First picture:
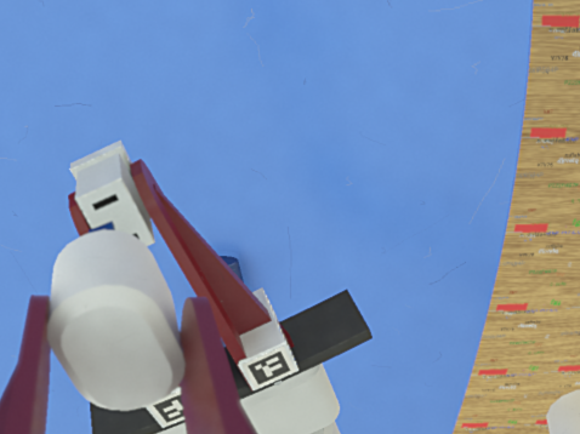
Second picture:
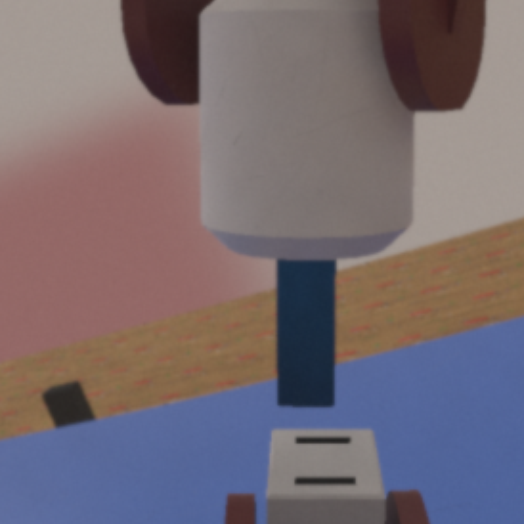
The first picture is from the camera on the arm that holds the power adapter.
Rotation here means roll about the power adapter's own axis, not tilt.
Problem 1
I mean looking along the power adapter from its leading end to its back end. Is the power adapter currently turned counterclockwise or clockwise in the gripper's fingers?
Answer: clockwise
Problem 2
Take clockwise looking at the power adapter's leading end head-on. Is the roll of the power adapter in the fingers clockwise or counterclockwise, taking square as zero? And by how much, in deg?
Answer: 26.0° clockwise
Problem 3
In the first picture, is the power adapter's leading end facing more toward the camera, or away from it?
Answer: away
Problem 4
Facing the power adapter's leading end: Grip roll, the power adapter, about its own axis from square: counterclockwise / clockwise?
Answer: clockwise
